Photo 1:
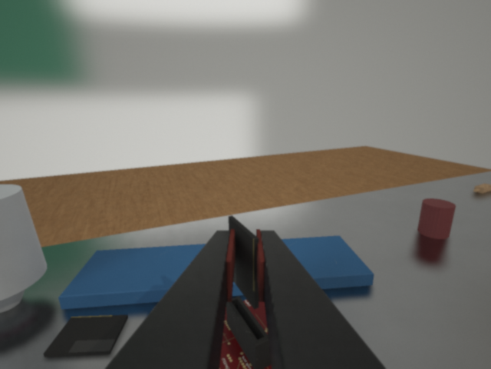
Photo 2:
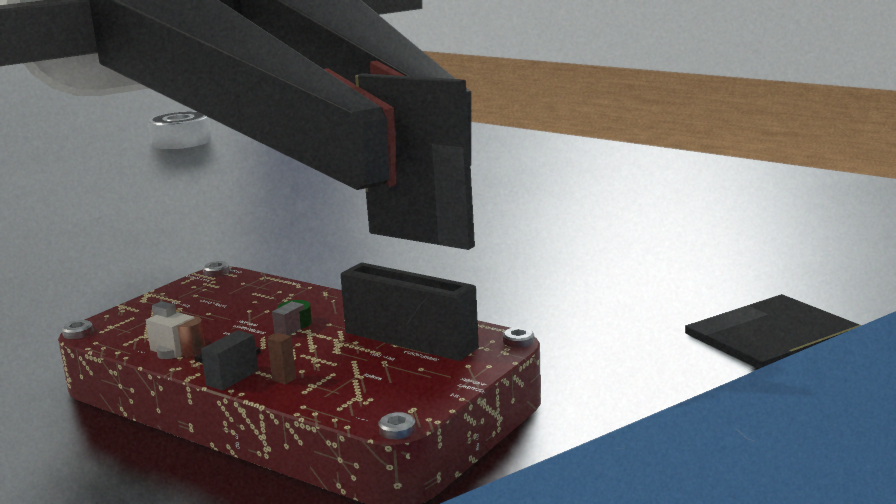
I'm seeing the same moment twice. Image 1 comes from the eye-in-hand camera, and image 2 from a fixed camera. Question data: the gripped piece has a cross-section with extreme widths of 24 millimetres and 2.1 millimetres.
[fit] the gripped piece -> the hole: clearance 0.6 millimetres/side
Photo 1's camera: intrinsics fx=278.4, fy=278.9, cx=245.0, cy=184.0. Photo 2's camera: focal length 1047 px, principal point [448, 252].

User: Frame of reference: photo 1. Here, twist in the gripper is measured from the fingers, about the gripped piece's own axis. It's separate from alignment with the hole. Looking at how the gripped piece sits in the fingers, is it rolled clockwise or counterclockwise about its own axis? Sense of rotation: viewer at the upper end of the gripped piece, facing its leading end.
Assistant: counterclockwise
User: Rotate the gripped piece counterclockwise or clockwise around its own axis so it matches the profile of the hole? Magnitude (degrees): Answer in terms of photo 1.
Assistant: 0°
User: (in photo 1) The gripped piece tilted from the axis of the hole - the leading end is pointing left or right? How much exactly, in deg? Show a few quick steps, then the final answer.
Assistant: Leading end at [243, 291]
30 mm back along its center line: [242, 230]
If it were straight, that would be at [241, 230]
The difference has a component of 0.4 px right
At about 2.43 px/mm, that's 0.4 / 2.43 = 0.2 mm
Its upper end leans asin(0.2 / 30) = 0° that way
Answer: 0°
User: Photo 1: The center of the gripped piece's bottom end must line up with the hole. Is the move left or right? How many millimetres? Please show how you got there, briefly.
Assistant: Leading end at [243, 291], hole at [246, 317]
Gap along the axis ≈ 9.3 mm
Pushed straight in, it lands at [243, 308]
Its miss has a component of 2.5 px left
Scale that way ≈ 2.25 px/mm
Offset = 2.5 / 2.25 = 1.1 mm
Answer: right, 1.1 mm
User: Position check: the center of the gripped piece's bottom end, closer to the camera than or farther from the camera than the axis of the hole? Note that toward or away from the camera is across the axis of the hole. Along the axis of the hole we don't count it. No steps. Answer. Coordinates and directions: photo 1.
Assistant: farther
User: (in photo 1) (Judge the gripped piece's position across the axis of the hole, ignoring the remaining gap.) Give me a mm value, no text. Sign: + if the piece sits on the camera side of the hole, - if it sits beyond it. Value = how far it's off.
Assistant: -5.2
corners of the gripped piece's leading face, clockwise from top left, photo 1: [230, 277], [234, 276], [258, 308], [254, 310]
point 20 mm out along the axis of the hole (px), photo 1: [245, 277]
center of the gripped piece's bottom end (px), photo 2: [420, 240]
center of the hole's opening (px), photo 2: [406, 278]
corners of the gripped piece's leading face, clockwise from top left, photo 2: [369, 233], [375, 230], [475, 247], [469, 250]
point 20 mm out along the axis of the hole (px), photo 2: [399, 182]
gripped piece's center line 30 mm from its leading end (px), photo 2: [409, 87]
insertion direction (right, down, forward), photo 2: [0.05, 0.94, 0.34]
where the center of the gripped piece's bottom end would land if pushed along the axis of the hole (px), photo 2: [423, 284]
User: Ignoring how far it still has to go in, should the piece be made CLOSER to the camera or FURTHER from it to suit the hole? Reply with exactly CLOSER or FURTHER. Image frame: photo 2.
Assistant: FURTHER
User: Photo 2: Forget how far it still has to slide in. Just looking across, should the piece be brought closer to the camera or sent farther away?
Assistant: farther away
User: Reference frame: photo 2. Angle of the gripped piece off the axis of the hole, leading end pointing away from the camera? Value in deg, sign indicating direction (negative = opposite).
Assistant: 0
